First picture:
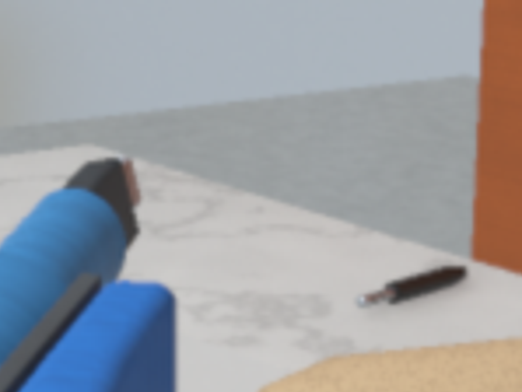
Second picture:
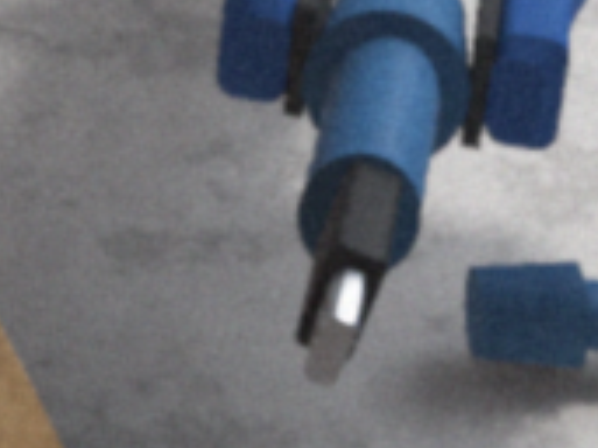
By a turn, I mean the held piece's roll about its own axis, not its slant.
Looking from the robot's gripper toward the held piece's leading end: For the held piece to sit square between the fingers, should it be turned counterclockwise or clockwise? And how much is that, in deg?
Clockwise, 13°
